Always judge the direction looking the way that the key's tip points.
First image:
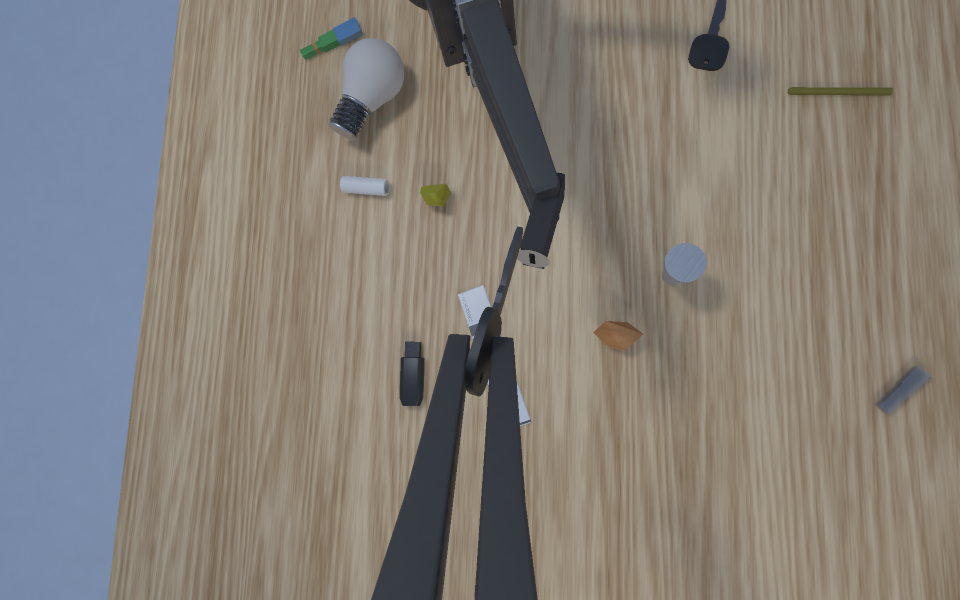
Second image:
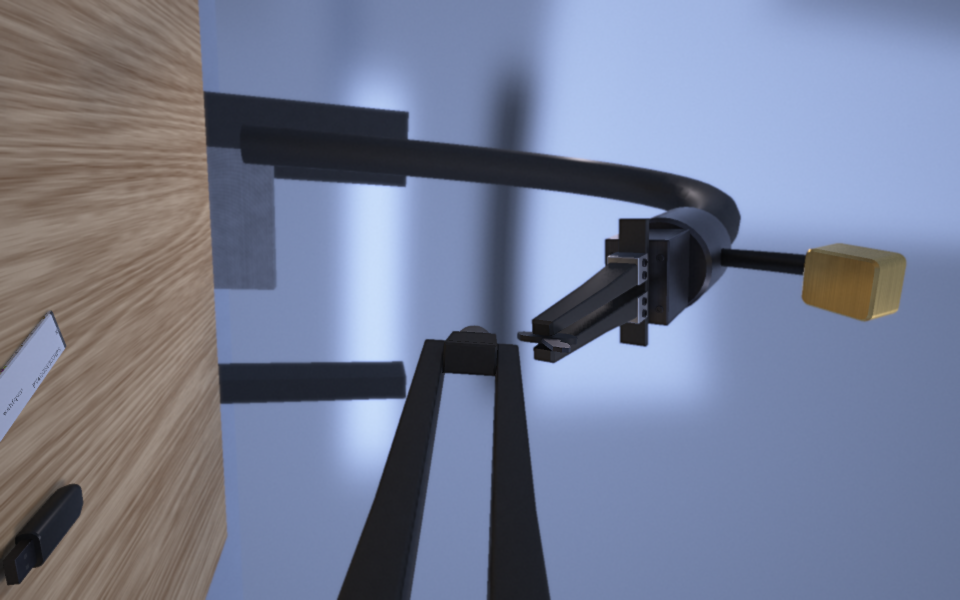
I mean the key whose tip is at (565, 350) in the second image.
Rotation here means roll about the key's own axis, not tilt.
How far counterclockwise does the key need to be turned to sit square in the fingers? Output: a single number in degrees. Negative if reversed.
-8
